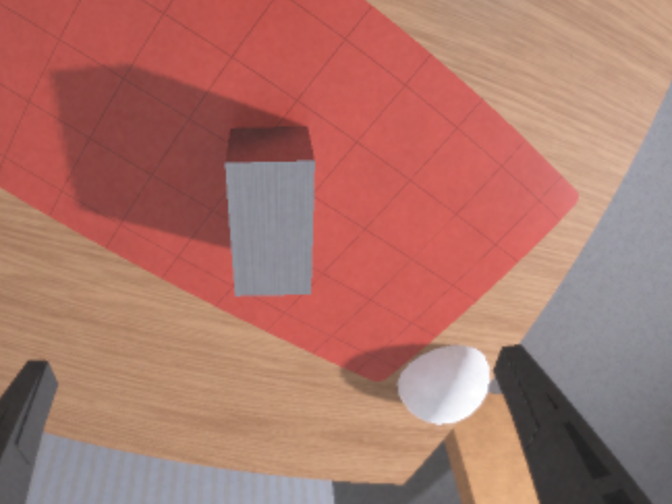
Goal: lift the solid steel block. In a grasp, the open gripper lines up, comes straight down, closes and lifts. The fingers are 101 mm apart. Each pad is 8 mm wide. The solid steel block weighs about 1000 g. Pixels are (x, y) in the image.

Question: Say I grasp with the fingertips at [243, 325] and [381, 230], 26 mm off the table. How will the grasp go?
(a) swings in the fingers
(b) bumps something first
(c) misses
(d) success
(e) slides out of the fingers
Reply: e
